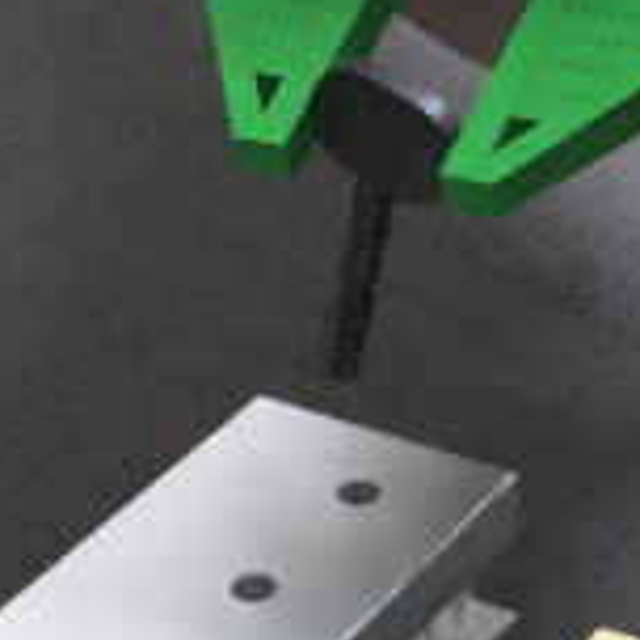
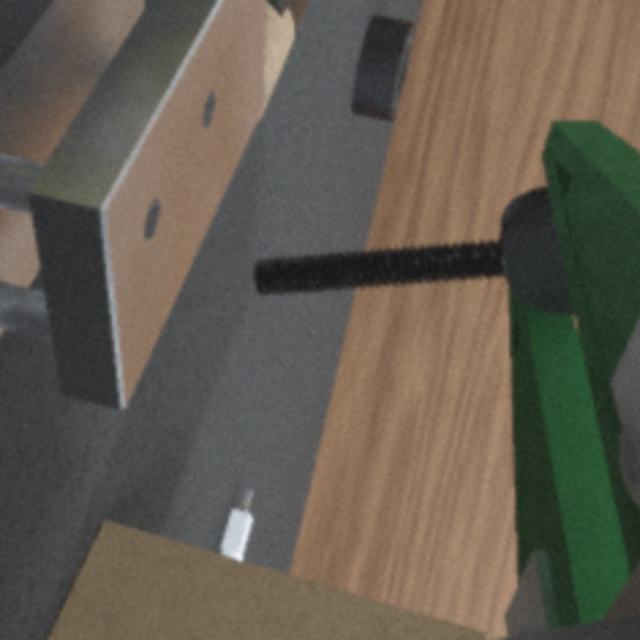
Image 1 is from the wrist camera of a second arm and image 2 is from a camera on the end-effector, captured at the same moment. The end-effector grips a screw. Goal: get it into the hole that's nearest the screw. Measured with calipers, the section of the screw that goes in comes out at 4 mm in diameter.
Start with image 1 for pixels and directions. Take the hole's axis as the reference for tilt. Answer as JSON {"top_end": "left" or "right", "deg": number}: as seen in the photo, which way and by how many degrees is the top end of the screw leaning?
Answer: {"top_end": "right", "deg": 11}
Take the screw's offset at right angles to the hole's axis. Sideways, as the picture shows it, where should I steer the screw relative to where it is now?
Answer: Further right
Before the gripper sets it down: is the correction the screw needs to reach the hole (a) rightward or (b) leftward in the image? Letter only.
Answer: a
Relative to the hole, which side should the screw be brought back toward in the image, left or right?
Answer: Right
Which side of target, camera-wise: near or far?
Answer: Far.
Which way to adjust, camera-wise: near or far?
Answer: Near.
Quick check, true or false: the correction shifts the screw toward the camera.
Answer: True
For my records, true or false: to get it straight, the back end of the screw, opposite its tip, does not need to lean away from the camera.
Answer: False
